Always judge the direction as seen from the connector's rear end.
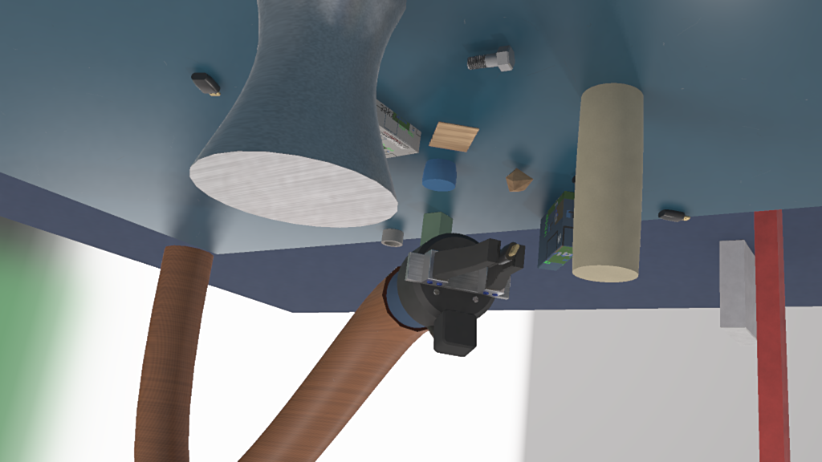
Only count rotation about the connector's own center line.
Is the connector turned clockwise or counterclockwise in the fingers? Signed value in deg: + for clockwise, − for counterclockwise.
-21
